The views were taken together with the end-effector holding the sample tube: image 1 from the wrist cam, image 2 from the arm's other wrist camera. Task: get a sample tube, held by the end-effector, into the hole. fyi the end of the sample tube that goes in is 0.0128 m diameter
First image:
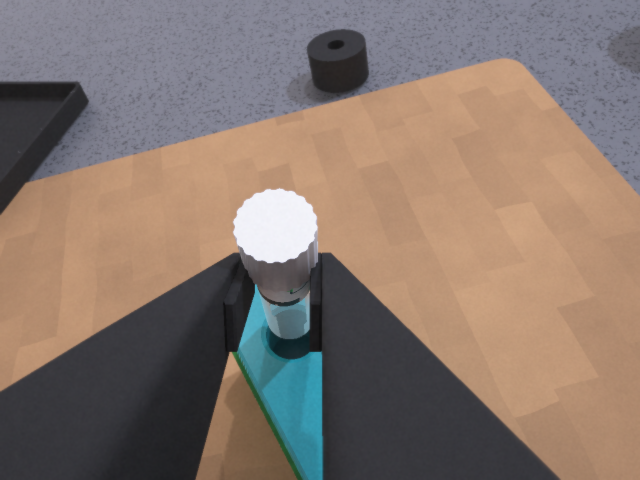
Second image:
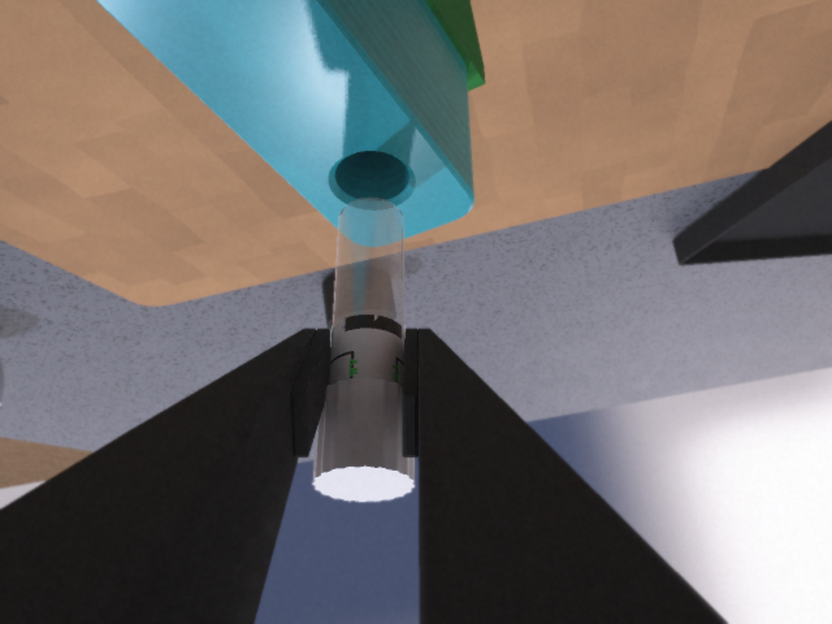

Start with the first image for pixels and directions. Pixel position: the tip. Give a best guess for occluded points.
(290, 317)
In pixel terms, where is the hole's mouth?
(291, 332)
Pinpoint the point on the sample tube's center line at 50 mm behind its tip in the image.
(276, 234)
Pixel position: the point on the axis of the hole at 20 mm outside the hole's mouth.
(288, 308)
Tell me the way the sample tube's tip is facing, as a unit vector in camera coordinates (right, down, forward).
[0.01, 0.44, 0.90]
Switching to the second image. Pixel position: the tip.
(371, 216)
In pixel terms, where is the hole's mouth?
(372, 182)
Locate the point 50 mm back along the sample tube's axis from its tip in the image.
(364, 460)
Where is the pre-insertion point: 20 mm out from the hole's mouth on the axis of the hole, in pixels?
(369, 264)
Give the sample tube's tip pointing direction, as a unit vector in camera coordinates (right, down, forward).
[-0.01, -0.84, 0.54]
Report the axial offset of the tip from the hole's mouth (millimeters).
7.2 mm
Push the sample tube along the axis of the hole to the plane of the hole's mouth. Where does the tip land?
(372, 188)
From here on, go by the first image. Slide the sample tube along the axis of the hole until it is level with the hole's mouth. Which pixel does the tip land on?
(291, 325)
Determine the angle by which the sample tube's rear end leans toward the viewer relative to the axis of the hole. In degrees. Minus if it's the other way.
0
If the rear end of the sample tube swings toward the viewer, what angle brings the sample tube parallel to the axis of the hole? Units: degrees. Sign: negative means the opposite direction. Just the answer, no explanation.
0
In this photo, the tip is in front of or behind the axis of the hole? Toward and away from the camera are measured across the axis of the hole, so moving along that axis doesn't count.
behind
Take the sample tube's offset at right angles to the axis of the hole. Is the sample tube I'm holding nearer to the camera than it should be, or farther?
It's farther than it should be.
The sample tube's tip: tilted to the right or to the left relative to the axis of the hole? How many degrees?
0°
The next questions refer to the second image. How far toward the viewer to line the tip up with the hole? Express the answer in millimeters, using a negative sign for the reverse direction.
1.9
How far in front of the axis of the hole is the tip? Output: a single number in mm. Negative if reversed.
-1.9
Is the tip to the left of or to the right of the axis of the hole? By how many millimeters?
right, 0.2 mm
